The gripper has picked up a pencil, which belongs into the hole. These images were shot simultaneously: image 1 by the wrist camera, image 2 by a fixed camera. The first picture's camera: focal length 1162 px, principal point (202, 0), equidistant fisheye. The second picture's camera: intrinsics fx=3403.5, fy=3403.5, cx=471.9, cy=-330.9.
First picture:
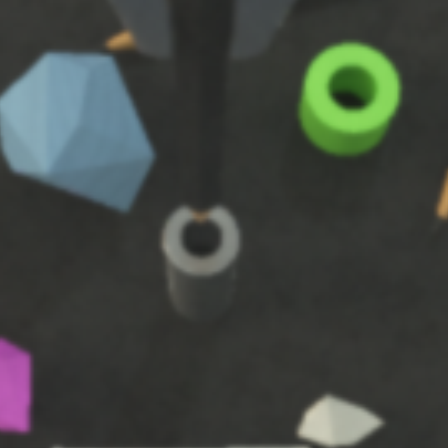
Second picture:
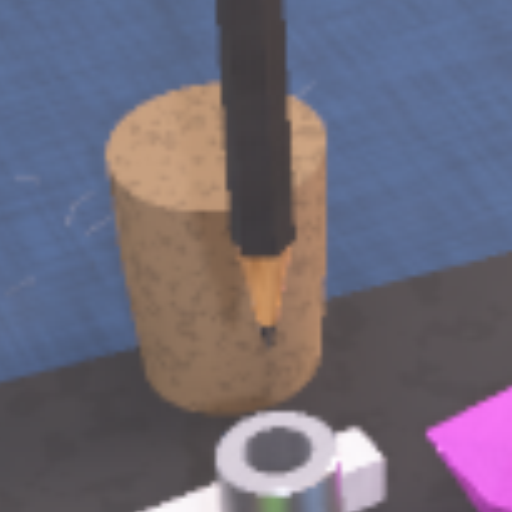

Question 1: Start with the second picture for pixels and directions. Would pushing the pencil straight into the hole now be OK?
Not yet. Shift the pencil 0.9 mm to the near side. Then guide it straight in.

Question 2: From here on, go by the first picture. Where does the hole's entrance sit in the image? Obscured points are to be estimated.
(201, 237)

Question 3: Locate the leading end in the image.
(200, 221)

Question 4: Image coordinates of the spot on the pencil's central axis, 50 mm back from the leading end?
(201, 135)

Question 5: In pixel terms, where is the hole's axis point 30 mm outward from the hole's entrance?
(201, 199)

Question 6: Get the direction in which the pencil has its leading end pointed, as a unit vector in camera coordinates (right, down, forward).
[0.00, 0.47, 0.88]

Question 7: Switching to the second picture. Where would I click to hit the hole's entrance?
(277, 450)

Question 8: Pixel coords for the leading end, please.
(268, 346)

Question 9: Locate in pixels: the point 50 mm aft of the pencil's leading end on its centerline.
(251, 39)

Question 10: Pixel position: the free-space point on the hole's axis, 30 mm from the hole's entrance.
(265, 272)

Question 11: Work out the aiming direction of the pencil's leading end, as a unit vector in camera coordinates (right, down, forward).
[0.01, 0.88, 0.48]

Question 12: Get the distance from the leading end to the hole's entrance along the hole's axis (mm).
17.1 mm

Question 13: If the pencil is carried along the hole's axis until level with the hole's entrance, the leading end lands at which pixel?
(275, 446)

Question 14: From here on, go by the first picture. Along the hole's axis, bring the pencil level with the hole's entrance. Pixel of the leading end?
(200, 241)
